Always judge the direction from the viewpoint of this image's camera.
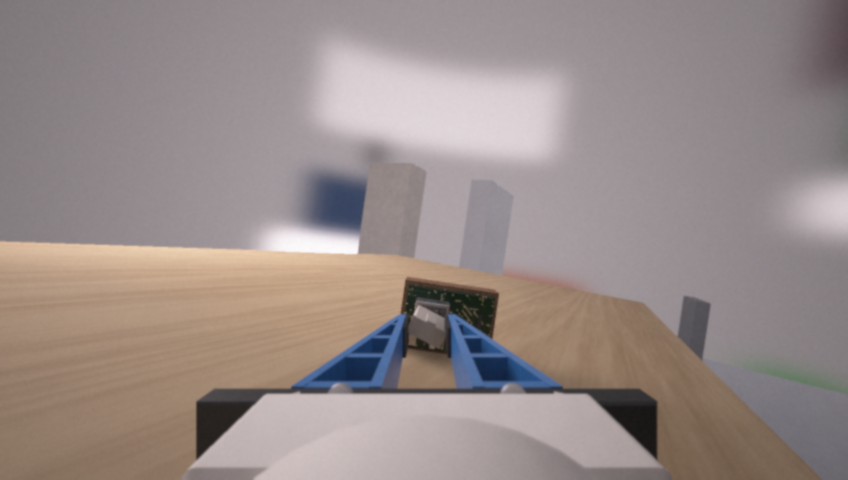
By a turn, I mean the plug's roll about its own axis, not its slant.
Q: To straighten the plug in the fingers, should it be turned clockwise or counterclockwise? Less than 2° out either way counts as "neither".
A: Counterclockwise
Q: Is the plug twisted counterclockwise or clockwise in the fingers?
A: Clockwise
